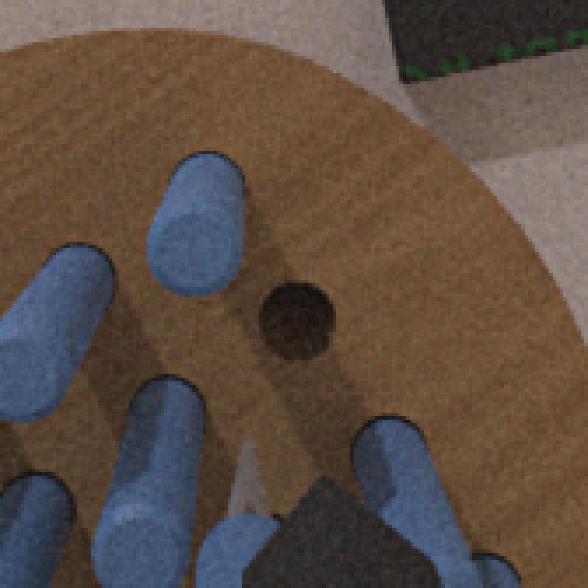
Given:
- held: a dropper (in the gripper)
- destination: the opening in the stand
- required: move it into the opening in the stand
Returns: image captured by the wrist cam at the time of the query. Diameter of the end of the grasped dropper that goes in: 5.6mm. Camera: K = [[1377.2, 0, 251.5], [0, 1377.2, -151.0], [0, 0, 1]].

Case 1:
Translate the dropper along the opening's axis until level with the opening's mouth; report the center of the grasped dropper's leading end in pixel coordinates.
(248, 407)
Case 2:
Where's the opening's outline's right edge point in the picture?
(336, 321)
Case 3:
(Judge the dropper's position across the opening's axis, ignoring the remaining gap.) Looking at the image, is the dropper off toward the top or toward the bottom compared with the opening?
It's off toward the bottom of the image.
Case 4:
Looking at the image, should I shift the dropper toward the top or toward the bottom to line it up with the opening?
Shift it toward the top of the image.
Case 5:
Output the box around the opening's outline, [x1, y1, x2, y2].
[258, 281, 336, 362]
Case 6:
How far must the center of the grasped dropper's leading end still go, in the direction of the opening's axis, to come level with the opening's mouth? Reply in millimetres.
Hard to tell from nearly end-on: about 9 to 27 mm. A look from the side would settle it.
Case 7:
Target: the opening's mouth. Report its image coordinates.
(297, 321)
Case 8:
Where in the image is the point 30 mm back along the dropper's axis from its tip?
(248, 553)
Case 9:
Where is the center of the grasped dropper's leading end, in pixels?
(248, 444)
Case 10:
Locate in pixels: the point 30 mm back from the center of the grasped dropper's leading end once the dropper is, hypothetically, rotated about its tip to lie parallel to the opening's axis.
(248, 553)
